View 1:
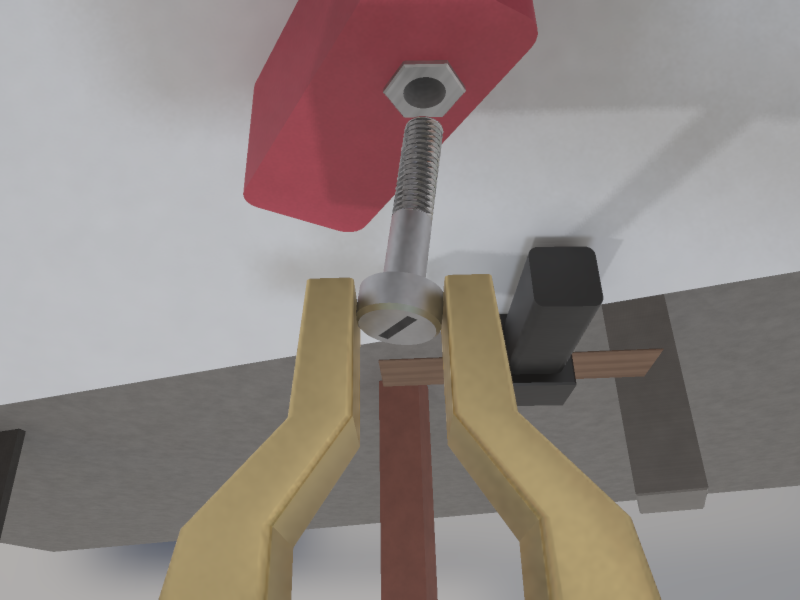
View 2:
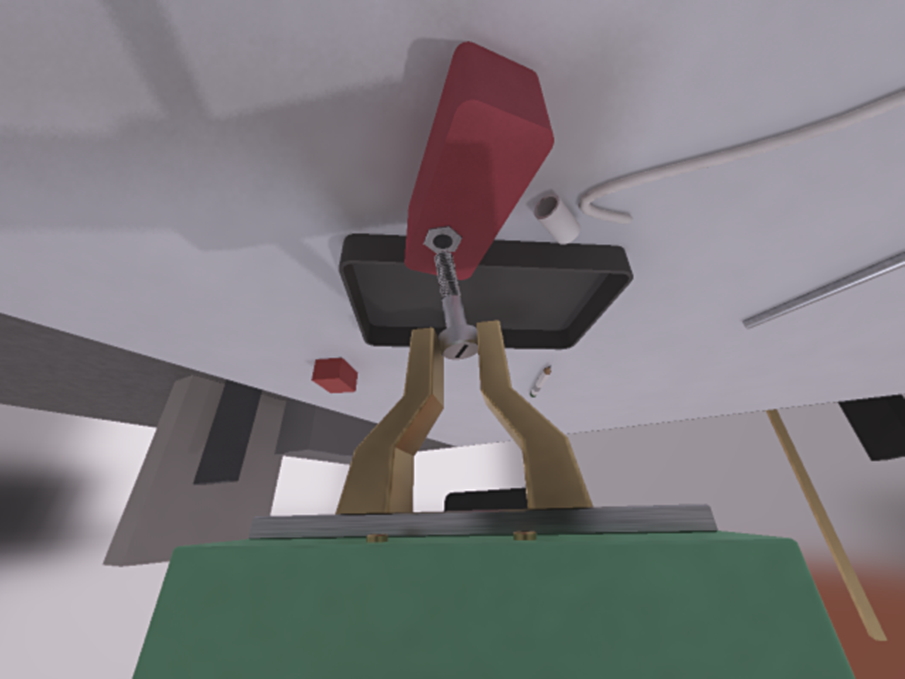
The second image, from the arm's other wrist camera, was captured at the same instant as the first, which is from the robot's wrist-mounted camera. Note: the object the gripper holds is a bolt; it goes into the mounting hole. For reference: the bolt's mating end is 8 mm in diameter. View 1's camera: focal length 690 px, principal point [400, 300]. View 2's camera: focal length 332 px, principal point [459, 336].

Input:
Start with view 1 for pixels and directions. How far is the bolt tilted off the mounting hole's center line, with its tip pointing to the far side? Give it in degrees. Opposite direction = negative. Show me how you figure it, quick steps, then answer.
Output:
If it were straight, the bolt would be seen about 48° from end-on
It's seen about 48° from end-on
Its back end leans 48 - 48 = 0°
So: 0
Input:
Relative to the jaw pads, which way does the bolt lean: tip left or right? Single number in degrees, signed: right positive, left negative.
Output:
+8
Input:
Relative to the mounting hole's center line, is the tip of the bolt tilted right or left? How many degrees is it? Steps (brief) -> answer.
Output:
Tip at [424, 128]
30 mm back along its center line: [407, 251]
If it were straight, that would be at [430, 253]
The difference has a component of 22.9 px left
At about 5.42 px/mm, that's 22.9 / 5.42 = 4.2 mm
Its back end leans asin(4.2 / 30) = 8° that way, so its tip points right
So: right, 8°
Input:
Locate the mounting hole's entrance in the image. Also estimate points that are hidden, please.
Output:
[424, 93]
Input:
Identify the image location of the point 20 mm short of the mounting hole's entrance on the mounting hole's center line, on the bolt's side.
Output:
[428, 168]
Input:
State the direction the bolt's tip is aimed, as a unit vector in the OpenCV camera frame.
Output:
[0.12, -0.87, 0.47]
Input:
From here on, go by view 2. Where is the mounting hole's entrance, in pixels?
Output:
[442, 241]
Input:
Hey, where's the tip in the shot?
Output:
[443, 257]
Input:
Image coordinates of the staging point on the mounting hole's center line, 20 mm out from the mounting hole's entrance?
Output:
[442, 277]
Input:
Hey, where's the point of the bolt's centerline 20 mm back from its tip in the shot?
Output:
[450, 294]
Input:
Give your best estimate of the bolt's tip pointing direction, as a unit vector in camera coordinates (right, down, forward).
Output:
[-0.17, -0.87, 0.47]
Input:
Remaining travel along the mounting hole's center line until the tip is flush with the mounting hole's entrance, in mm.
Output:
9.3 mm
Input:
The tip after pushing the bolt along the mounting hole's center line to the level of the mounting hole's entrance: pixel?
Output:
[443, 240]
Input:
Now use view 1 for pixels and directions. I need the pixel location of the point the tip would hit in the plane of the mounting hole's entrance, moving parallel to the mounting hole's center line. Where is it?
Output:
[422, 94]
